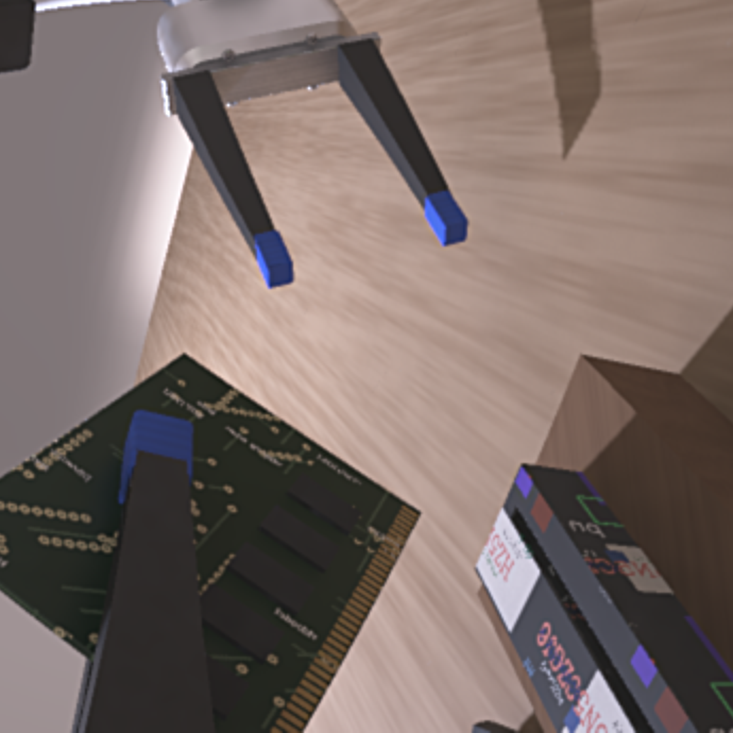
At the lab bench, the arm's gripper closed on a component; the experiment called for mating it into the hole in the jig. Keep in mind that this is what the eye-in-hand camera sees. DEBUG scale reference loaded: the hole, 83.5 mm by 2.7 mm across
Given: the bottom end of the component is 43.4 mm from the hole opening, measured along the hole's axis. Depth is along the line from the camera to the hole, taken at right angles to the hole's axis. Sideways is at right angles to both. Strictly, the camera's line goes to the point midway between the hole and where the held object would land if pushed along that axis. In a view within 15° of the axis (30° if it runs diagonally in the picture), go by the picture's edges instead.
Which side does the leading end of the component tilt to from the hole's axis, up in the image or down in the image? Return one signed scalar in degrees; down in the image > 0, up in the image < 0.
26
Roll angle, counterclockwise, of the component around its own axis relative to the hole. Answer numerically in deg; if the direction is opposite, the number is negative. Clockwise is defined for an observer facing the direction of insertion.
-5
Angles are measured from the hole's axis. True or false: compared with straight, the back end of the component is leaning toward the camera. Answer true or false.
false
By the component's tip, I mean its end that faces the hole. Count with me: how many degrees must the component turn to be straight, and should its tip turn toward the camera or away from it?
15 degrees, away from the camera.
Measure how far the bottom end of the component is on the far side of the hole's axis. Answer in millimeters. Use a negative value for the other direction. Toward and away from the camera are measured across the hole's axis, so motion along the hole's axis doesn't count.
-1
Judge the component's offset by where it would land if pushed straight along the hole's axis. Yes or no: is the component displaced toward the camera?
Yes
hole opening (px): (587, 635)
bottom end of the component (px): (362, 625)
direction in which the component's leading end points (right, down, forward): [0.81, 0.52, -0.28]
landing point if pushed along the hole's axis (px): (589, 645)
